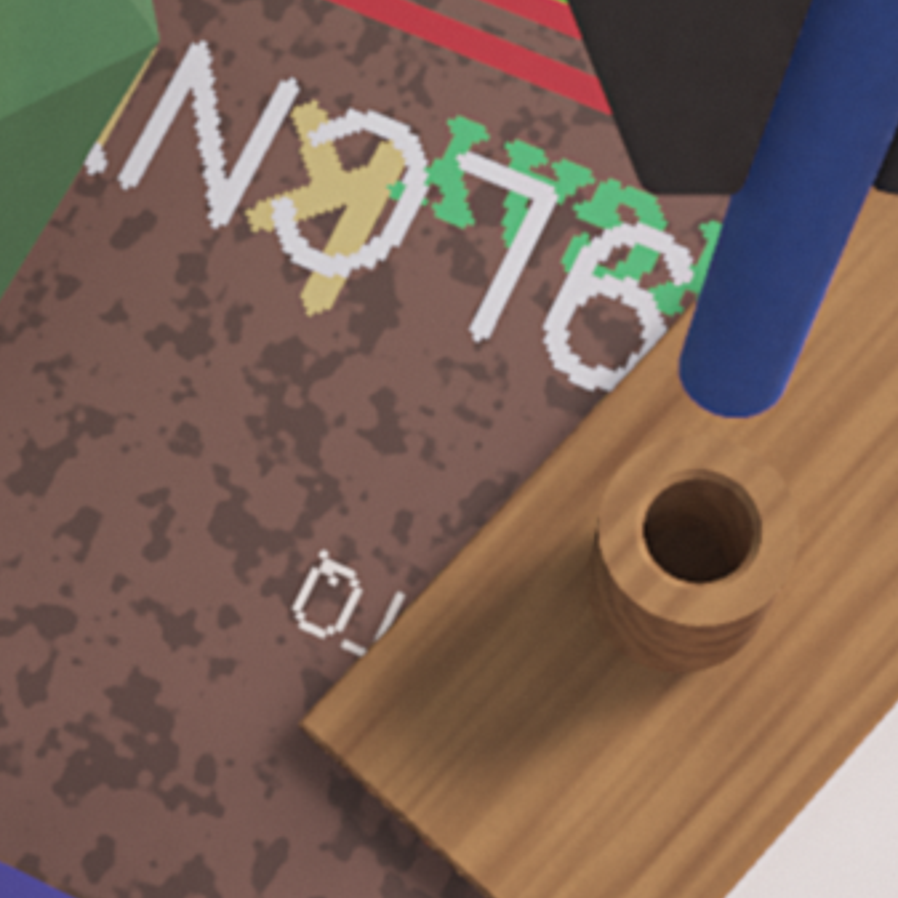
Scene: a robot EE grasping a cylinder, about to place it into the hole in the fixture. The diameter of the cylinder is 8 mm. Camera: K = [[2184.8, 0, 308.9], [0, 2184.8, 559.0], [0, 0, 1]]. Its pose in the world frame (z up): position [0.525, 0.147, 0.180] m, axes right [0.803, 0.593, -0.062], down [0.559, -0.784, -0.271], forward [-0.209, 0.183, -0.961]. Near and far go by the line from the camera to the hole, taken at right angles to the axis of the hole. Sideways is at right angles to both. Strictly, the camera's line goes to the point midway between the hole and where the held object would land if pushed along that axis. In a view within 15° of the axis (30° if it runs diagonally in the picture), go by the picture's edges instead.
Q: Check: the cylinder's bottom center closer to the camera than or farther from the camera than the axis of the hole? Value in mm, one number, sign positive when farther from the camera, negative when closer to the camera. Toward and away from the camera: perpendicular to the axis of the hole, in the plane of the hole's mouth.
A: 5.0
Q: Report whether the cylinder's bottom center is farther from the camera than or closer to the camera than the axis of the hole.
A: Farther
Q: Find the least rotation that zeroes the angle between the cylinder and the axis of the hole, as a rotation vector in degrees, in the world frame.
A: [8, 2, 0]
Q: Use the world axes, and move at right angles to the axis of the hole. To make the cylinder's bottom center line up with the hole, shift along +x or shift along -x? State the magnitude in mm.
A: +x, 2.9 mm
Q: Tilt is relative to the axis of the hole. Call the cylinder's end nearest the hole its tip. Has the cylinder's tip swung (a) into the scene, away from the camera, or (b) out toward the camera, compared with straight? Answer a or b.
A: b
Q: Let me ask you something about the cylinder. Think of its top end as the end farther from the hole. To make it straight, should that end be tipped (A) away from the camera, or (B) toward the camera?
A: B
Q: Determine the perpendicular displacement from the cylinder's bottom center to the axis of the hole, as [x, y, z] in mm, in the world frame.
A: [2.9, -4.4, 0.0]
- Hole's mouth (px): (698, 529)
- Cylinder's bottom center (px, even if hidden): (731, 374)
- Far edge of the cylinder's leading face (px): (744, 336)
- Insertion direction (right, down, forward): [0.06, 0.27, 0.96]
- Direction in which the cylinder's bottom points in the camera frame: [0.00, 0.40, 0.92]
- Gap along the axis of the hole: 22.0 mm
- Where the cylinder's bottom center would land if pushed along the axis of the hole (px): (698, 468)
